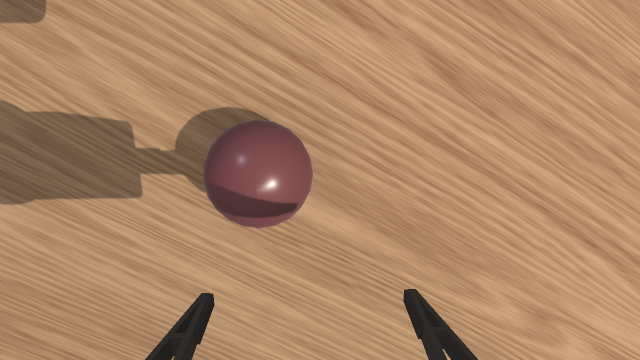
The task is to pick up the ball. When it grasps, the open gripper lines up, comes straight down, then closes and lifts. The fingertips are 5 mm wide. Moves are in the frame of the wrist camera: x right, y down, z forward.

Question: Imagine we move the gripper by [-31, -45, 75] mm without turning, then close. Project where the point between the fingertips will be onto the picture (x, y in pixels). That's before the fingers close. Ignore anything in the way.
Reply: [260, 179]

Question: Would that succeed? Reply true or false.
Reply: true

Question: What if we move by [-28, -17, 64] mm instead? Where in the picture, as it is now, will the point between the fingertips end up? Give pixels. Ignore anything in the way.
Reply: [262, 229]
